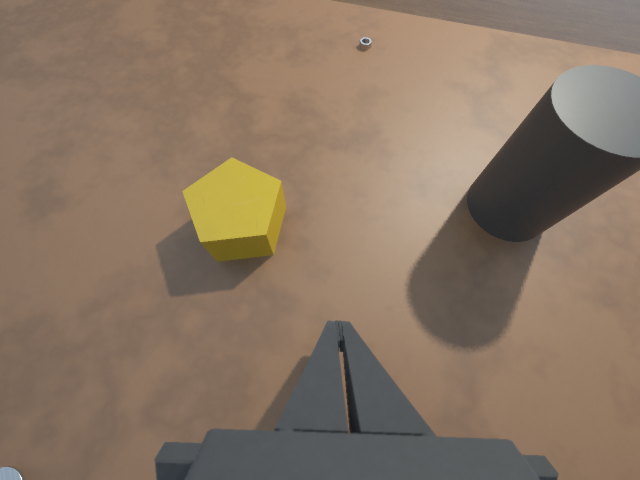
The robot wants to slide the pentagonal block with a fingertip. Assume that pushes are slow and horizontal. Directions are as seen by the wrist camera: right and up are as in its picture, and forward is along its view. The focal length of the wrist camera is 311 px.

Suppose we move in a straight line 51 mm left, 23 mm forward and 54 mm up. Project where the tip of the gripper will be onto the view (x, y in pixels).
(250, 224)

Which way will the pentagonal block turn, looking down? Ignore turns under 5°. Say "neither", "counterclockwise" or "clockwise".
neither

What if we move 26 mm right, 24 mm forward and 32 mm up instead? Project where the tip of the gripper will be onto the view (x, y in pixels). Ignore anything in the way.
(378, 260)

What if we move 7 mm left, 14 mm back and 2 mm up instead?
(325, 328)

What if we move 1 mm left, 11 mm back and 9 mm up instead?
(337, 312)
